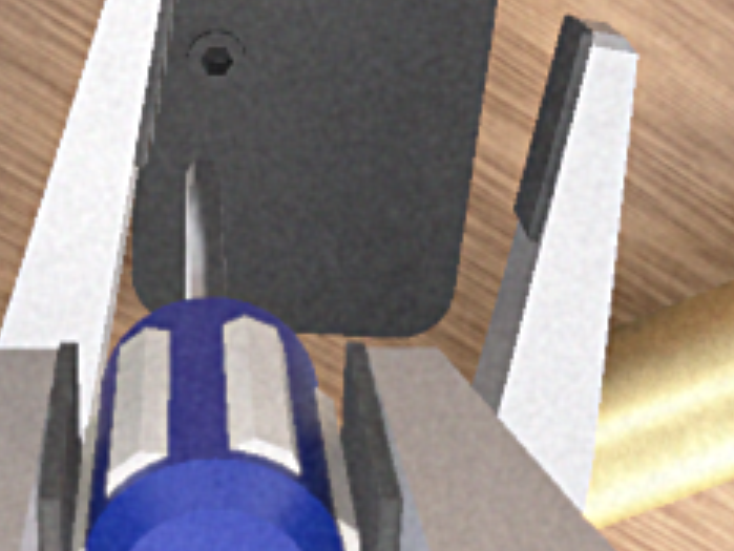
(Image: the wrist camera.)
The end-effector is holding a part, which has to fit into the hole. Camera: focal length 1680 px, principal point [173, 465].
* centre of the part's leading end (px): [202, 174]
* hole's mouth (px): [216, 61]
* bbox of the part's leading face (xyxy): [186, 160, 218, 188]
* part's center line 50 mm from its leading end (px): [206, 308]
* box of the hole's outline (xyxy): [200, 46, 232, 76]
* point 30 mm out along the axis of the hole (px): [209, 137]
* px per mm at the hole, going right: 6.4
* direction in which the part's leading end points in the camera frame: [0.01, -0.46, 0.89]
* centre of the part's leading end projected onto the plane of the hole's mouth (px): [211, 83]
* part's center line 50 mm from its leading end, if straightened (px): [184, 353]
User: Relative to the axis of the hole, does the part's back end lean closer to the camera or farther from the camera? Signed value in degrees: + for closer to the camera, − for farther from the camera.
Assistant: +7
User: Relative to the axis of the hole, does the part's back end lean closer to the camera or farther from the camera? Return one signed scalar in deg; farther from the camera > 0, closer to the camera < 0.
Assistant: -7
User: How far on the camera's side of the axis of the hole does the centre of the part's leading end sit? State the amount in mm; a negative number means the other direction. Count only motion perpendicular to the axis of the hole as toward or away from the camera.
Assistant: -4
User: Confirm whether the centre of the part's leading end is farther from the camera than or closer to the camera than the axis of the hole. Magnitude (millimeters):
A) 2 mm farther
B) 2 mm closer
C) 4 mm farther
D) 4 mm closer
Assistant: C
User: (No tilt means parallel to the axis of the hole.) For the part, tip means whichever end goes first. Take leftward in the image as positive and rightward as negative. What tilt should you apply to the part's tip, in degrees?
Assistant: -2°
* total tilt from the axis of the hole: 7 degrees
